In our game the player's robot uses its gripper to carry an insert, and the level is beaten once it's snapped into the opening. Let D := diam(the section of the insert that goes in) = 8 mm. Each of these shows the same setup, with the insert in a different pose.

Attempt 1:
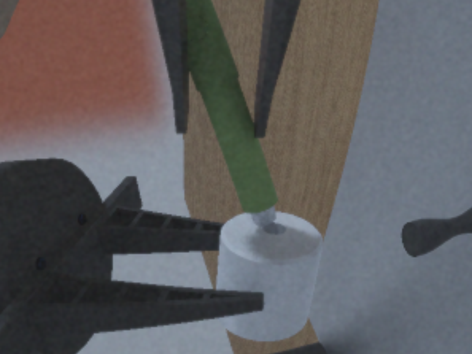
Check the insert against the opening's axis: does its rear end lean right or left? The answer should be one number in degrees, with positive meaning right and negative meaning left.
-22
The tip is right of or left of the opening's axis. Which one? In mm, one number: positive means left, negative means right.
+3.1
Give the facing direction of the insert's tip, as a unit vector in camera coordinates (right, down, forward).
[0.36, 0.89, 0.26]

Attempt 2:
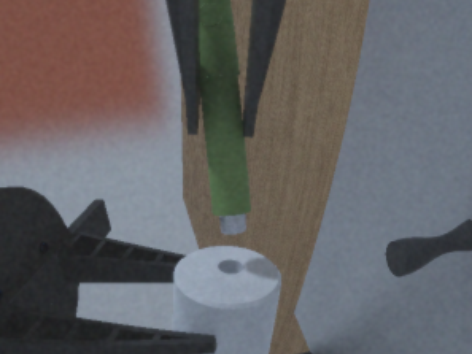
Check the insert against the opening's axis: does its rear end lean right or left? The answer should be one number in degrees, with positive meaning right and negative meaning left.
-10
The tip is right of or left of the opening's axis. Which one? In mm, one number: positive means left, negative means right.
+0.1
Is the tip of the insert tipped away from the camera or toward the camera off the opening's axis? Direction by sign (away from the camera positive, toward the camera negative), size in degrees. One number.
-15
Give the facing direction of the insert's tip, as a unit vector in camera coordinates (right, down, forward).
[0.11, 0.99, 0.06]

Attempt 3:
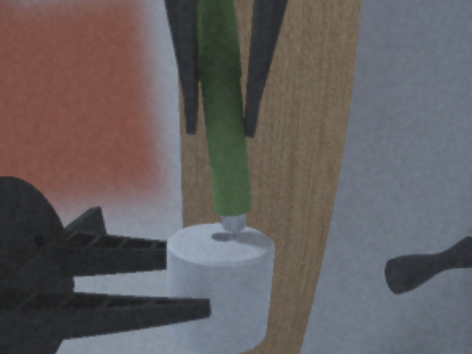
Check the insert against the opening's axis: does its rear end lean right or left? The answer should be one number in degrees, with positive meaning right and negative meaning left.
-7
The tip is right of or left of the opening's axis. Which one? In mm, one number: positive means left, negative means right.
-3.3
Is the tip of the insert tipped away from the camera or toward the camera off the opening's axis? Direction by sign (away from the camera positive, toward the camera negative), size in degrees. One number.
+3
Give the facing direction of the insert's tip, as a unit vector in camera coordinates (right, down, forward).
[0.13, 0.96, 0.23]

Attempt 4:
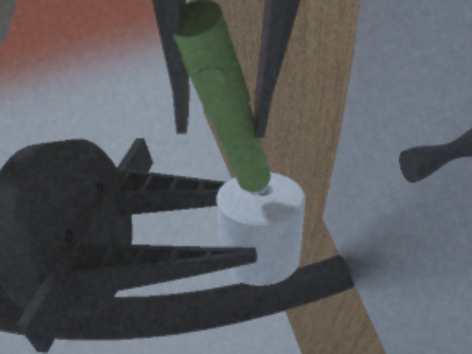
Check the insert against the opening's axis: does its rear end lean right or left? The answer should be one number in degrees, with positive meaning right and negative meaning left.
-10
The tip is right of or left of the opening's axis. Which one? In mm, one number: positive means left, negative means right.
+2.1
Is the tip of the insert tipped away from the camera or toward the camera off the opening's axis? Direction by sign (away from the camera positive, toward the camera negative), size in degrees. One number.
+25
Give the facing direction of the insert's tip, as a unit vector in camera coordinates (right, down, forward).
[0.34, 0.55, 0.76]

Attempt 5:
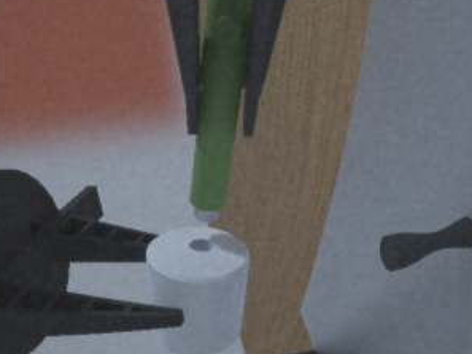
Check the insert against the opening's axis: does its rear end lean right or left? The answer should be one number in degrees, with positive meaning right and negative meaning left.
+4
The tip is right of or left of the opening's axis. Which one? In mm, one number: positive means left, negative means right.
-0.7
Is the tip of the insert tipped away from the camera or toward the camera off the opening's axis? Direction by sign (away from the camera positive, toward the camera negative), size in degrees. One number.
+8
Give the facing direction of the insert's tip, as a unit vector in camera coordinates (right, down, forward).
[-0.05, 0.88, 0.48]

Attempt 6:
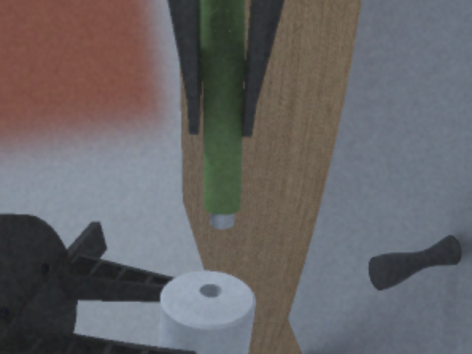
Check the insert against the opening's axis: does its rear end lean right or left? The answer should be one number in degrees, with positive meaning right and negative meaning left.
-3
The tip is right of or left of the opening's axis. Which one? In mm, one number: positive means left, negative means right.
-2.0
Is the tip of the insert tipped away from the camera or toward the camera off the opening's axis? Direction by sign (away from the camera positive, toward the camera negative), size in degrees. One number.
0
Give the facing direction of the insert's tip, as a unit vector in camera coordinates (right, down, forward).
[0.04, 0.94, 0.33]

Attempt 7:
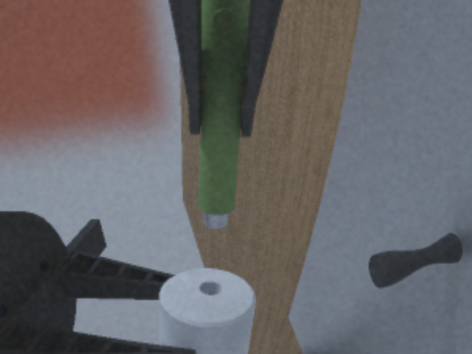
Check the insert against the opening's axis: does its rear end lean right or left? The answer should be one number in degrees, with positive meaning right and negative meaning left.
0
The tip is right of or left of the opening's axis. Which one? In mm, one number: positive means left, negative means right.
0.0
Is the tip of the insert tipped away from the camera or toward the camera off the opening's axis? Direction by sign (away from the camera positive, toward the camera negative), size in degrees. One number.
0
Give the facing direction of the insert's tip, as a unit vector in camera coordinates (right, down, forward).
[0.00, 0.94, 0.35]

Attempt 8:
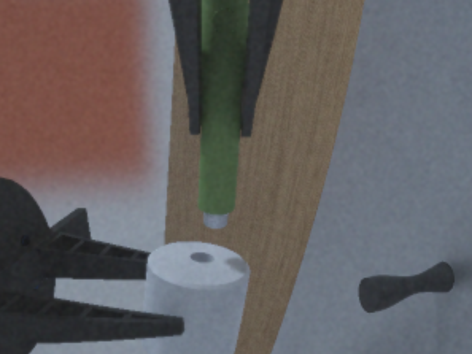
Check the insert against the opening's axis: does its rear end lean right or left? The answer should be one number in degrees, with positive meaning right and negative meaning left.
-3
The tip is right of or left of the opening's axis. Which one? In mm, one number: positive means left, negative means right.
-2.8
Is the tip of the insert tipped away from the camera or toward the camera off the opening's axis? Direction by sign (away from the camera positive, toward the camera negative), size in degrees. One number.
+8
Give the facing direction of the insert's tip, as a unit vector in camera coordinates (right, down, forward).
[0.00, 0.94, 0.35]
